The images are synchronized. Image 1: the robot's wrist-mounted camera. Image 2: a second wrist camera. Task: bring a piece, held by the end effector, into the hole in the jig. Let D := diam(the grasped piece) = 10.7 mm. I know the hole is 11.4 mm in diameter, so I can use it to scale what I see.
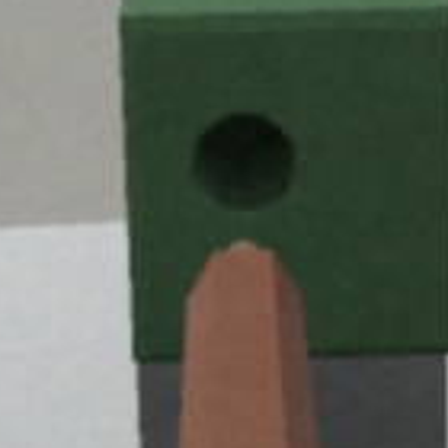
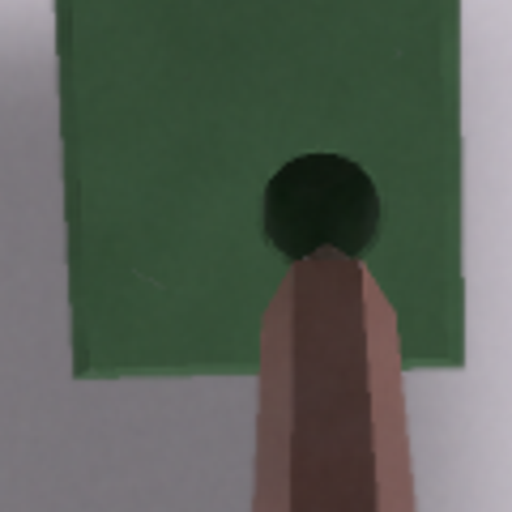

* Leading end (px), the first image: (243, 243)
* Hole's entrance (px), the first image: (245, 164)
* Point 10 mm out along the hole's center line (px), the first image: (246, 189)
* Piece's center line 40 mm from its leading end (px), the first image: (247, 391)
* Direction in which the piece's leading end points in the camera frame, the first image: [-0.01, -0.20, 0.98]
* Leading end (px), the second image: (326, 248)
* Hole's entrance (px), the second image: (320, 211)
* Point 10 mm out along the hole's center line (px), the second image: (321, 245)
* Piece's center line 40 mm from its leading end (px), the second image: (332, 432)
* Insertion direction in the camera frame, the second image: [-0.01, -0.20, 0.98]
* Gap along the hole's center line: 19.7 mm
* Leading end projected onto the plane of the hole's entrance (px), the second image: (325, 181)
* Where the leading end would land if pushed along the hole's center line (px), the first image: (241, 190)

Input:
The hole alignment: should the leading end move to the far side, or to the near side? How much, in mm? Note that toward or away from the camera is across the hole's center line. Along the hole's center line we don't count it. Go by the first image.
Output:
Near side, 3.0 mm

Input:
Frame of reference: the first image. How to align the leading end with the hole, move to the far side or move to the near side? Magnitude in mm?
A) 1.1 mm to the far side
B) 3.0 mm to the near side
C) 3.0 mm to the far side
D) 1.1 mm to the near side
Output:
B

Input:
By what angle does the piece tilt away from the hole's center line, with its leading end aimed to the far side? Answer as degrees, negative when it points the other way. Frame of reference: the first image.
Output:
0
